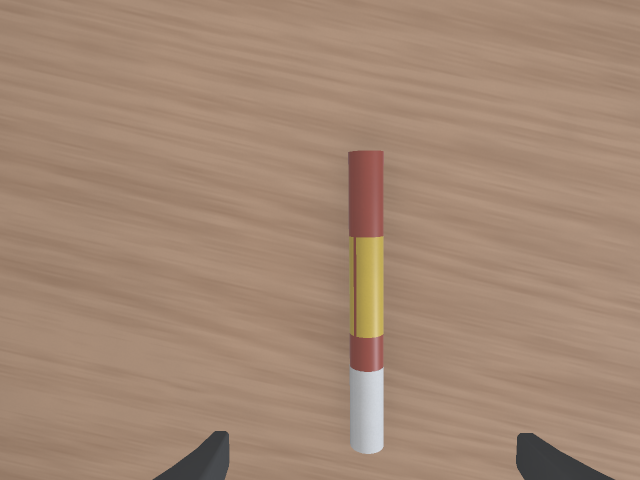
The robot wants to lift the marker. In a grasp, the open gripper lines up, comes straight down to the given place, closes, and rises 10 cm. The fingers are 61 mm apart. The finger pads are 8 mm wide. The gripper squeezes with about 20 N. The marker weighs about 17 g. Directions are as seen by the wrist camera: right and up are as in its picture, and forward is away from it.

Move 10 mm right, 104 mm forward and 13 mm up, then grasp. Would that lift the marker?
No.

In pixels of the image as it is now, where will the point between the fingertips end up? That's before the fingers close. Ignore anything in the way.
(366, 308)

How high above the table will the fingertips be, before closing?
15 mm
